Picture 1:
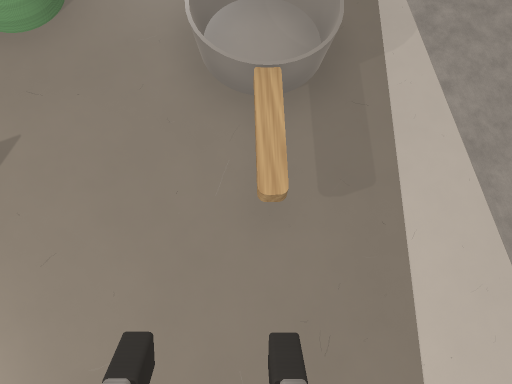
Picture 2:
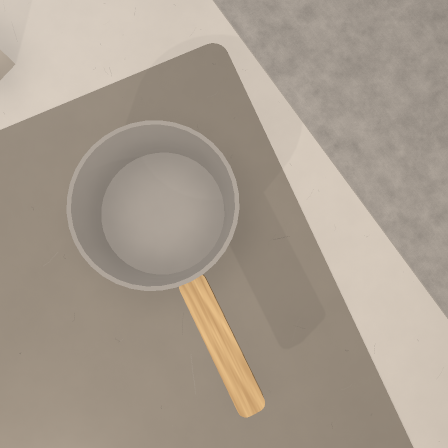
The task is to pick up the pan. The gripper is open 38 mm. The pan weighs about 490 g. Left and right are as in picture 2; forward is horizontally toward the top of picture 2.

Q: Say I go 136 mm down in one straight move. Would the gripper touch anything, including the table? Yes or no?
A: No
